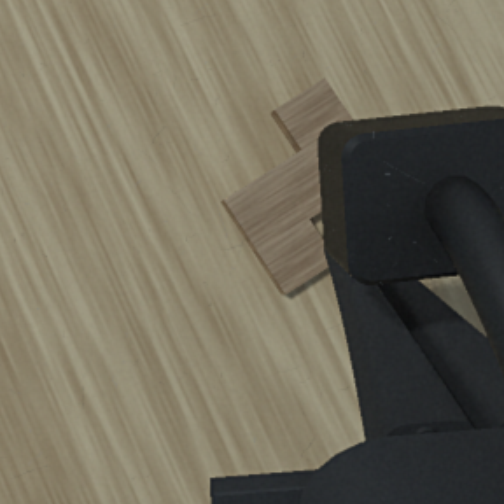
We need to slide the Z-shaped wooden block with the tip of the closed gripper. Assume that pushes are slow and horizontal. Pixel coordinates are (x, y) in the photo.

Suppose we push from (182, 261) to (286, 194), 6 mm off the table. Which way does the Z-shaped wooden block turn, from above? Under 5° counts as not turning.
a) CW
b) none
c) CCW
b
